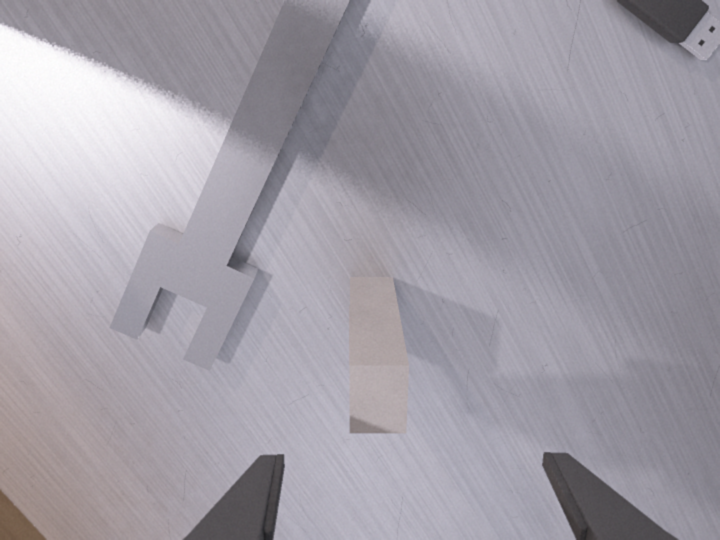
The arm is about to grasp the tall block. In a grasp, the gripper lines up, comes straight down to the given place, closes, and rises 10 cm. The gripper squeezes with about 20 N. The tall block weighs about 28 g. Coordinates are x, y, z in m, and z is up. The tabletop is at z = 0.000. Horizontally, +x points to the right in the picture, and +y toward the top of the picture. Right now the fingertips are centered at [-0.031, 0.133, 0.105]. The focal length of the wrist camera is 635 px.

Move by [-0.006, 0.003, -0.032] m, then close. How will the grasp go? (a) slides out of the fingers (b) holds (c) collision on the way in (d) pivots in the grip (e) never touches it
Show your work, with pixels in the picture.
Open fingertips: [273, 387] and [491, 386]
Their height above the table: 0.073 m
Way in: clear.
The fingers overlap it by 0.003 m from their tips.
Width at the pads: 0.017 m
Once gripped, the pads press on it head-on.
Weight: about 28 g
Center of mass: [374, 344], 0.003 m horizontally from the middle of where it's gripped
The pads can hold that.
Answer: b
